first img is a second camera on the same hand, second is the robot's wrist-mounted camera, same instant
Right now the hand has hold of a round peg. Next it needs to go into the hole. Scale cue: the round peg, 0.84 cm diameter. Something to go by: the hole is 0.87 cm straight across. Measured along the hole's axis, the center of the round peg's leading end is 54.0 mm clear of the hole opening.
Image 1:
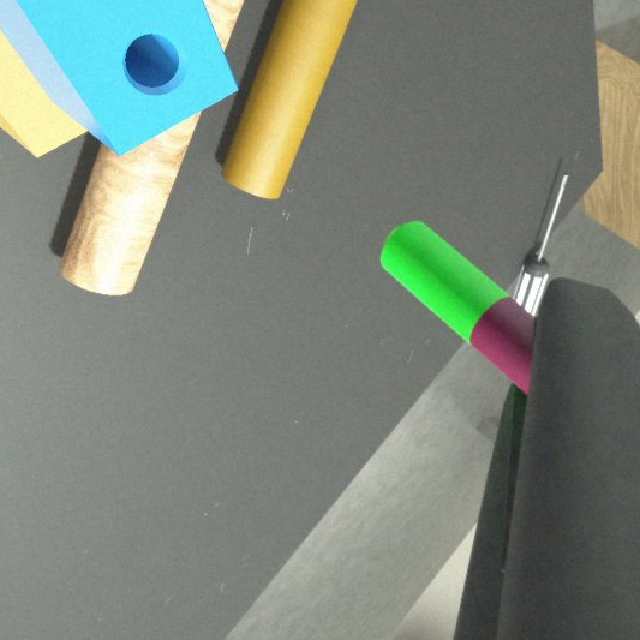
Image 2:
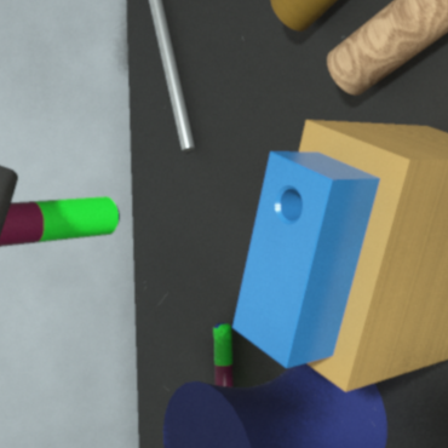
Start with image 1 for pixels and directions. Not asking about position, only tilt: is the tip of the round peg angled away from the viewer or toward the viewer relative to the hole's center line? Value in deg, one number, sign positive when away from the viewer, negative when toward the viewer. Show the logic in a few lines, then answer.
If it were straight, the round peg would be seen about 59° from end-on
It's seen about 58° from end-on
Its rear end leans 59 - 58 = 1° toward the viewer, so its tip points away from the viewer
Final answer: 1
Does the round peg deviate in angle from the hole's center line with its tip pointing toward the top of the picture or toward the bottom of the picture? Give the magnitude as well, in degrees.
up, 4 degrees
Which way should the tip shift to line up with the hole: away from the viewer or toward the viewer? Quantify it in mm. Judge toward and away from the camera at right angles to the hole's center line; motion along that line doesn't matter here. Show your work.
Image 1: tip at [398, 240], hole at [156, 64]
Image 2: tip at [112, 215], hole at [288, 204]
Let g be the gap along the axis, d the offset away from image 1's camera, and s the offset downward in image 1
s ≈ 0.0 mm
In image 1 it looks 33.4 mm out along the axis: 0.62 g + 0.79 d = 33.4
In image 2 it looks 0.0 mm across the axis (down is positive): -1.0 d - 0.08 s = 0.0
Solving: g = 53.9 mm, d = 0.0 mm
Final answer: 0.0 mm
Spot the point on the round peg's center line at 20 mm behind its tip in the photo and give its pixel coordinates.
[497, 326]
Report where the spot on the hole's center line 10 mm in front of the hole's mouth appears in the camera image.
[196, 93]
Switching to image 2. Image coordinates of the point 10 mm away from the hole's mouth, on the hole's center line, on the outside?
[261, 206]
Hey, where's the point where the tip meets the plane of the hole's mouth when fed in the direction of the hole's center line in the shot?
[288, 204]
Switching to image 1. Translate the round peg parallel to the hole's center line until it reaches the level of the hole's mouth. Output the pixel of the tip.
[156, 64]
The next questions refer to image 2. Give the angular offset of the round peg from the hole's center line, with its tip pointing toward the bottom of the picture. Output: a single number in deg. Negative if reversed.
-1
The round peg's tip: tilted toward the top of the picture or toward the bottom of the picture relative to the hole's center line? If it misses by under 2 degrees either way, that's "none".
none
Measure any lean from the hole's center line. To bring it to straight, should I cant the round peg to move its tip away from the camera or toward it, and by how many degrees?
Tip toward the camera, 4°
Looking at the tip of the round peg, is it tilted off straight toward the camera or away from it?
Away
